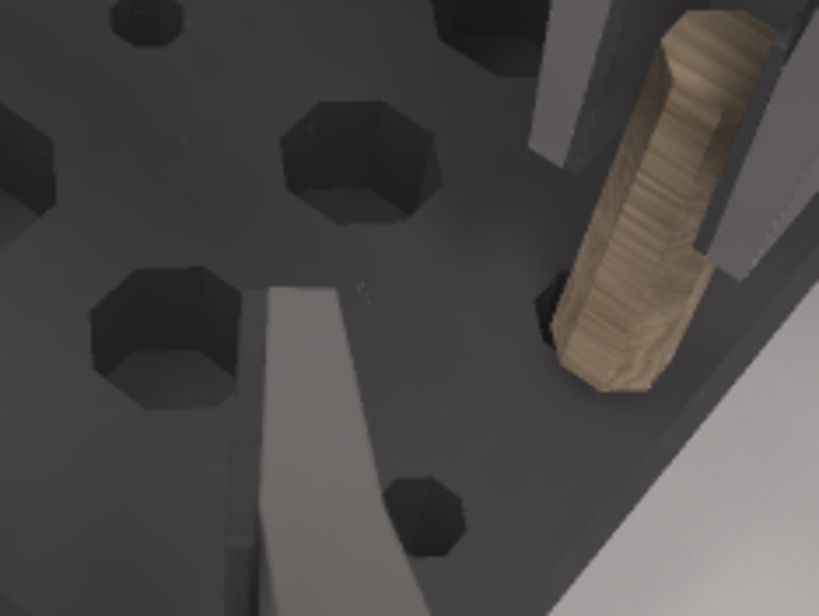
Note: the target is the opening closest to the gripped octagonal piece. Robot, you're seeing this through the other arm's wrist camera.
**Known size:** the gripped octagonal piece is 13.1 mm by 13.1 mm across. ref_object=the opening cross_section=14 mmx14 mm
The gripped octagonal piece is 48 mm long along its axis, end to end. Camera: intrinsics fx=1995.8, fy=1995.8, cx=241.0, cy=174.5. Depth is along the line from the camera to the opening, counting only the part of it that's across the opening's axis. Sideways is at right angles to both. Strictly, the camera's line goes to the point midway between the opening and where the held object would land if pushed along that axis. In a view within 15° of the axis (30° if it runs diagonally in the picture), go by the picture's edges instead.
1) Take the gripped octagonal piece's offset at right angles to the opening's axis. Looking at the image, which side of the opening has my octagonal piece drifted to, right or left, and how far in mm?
Right, 2.5 mm

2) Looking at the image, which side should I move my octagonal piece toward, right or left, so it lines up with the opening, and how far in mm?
Left, 2.5 mm

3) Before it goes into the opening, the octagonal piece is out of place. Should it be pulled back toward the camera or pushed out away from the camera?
Pushed out

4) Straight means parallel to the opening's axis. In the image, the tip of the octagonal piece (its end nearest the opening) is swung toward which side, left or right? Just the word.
left

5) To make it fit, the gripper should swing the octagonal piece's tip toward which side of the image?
Right

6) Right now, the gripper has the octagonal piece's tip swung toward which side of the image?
Left

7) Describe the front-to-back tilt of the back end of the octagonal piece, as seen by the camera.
Leaning away from the camera
